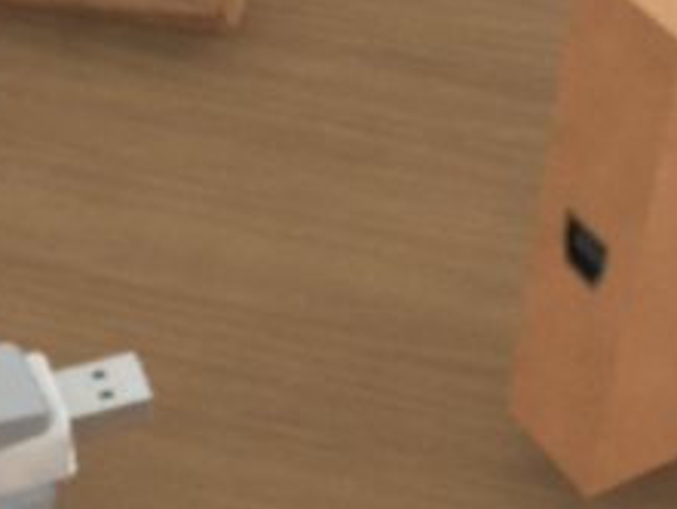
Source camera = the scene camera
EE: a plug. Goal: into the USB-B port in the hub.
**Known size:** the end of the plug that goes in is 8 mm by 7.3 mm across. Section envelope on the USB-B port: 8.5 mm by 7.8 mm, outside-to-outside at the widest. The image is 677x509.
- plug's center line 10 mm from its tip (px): [73, 409]
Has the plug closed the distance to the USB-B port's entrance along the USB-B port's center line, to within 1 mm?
no
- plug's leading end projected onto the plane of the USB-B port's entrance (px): [579, 220]
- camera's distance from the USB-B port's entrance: 28.2 cm
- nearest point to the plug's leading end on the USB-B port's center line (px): [153, 423]
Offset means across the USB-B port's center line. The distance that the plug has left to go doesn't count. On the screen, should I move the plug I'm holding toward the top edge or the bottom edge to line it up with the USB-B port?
bottom
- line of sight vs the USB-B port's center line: 59°
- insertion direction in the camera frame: [0.88, -0.37, 0.31]
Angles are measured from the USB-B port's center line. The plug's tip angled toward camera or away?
toward
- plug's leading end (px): [144, 390]
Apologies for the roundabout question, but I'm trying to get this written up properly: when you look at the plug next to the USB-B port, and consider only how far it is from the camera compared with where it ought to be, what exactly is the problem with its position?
It's too close to the camera
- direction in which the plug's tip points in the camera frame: [0.95, -0.26, 0.19]
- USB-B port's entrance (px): [583, 252]
